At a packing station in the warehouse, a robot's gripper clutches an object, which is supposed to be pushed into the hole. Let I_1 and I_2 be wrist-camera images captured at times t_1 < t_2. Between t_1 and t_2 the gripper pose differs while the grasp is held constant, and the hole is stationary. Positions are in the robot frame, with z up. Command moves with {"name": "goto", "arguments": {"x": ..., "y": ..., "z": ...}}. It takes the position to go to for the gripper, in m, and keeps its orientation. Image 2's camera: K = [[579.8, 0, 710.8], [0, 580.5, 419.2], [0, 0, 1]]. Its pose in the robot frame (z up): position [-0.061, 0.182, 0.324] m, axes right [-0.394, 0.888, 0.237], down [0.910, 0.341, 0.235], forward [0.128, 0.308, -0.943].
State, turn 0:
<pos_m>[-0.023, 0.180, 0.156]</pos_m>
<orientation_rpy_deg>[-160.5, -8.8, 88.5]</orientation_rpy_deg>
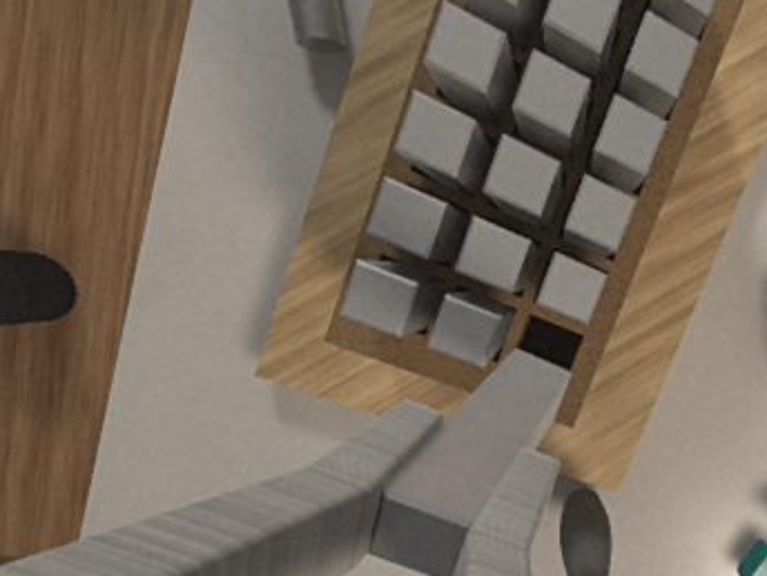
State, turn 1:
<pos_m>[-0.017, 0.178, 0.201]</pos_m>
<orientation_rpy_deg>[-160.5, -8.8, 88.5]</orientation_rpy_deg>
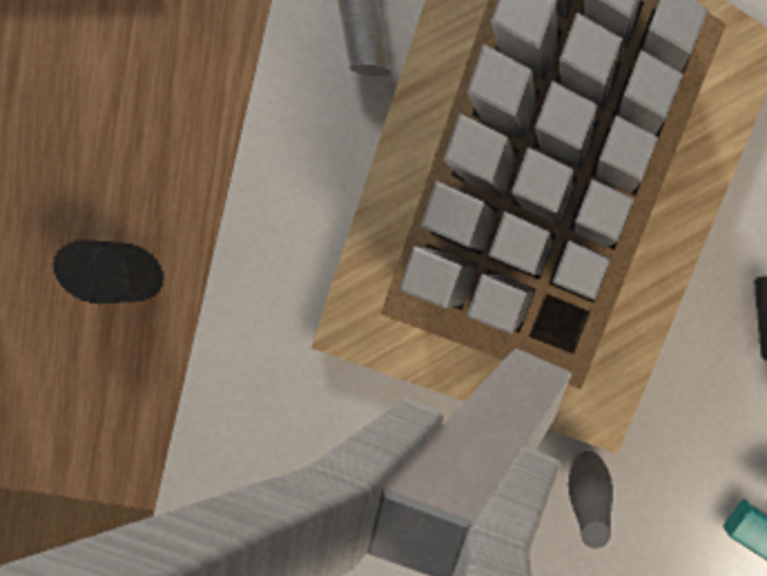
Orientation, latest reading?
[-160.5, -8.8, 88.5]
